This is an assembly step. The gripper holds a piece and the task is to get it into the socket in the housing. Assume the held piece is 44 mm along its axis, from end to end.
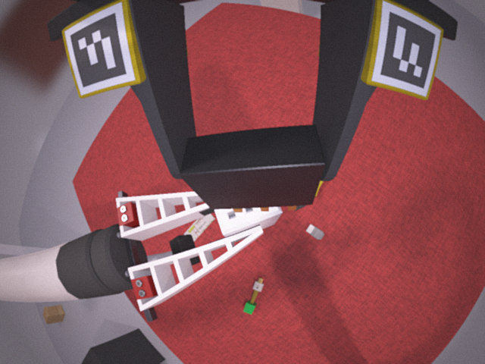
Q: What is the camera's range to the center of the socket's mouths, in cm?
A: 13.1 cm
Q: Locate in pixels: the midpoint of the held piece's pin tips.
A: [265, 207]
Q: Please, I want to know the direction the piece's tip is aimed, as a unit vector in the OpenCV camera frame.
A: [0.20, 0.46, 0.87]
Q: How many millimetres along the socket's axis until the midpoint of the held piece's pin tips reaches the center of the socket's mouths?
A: Can't tell exactly when looking along the axis: probably 29 to 44 mm. A side view would settle it.
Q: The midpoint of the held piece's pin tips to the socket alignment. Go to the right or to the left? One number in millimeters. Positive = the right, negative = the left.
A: -7.5
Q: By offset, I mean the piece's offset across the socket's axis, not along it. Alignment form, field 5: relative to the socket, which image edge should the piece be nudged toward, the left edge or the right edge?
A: Left edge
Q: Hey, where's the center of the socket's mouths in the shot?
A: [248, 208]
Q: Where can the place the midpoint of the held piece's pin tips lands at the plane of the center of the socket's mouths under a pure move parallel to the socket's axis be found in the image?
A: [260, 223]
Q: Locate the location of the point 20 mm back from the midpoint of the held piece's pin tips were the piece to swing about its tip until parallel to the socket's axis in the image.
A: [269, 193]
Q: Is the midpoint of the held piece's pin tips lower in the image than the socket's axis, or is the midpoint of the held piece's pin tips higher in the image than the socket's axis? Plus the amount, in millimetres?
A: Lower, 10.0 mm
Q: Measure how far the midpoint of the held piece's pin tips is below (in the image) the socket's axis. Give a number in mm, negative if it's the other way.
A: 10.0
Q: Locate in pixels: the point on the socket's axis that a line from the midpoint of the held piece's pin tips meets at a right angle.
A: [248, 187]
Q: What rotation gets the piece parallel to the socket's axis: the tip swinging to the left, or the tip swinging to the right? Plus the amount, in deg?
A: Left, 9°
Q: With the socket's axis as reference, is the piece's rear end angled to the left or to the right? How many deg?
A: Left, 9°
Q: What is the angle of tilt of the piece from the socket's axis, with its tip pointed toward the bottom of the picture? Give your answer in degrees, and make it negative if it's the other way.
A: 6
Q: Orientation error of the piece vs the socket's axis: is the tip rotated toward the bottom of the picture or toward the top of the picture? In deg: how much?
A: Down, 6°
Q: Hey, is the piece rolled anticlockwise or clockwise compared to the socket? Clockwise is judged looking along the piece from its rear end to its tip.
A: Clockwise
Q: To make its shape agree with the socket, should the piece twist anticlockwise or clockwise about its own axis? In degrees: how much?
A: Anticlockwise, 21°
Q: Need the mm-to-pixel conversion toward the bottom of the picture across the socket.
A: 1.5
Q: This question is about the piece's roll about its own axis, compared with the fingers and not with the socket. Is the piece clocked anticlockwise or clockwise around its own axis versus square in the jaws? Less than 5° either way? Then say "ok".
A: ok
